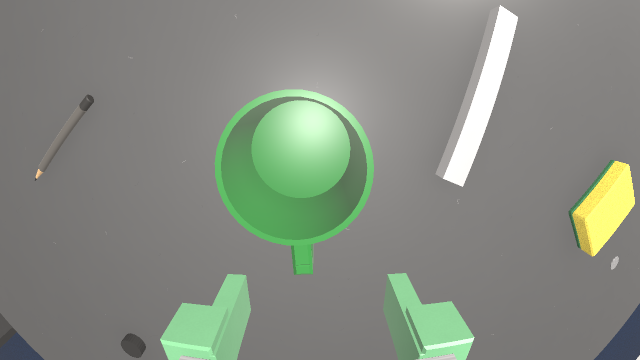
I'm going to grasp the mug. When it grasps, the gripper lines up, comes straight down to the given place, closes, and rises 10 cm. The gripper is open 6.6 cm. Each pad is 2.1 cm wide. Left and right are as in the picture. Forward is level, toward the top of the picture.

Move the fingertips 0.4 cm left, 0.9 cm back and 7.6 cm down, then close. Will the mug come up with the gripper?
Yes

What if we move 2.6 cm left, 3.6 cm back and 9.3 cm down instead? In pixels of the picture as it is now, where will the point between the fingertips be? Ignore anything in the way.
(284, 263)

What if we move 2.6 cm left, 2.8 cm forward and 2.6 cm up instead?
(245, 273)
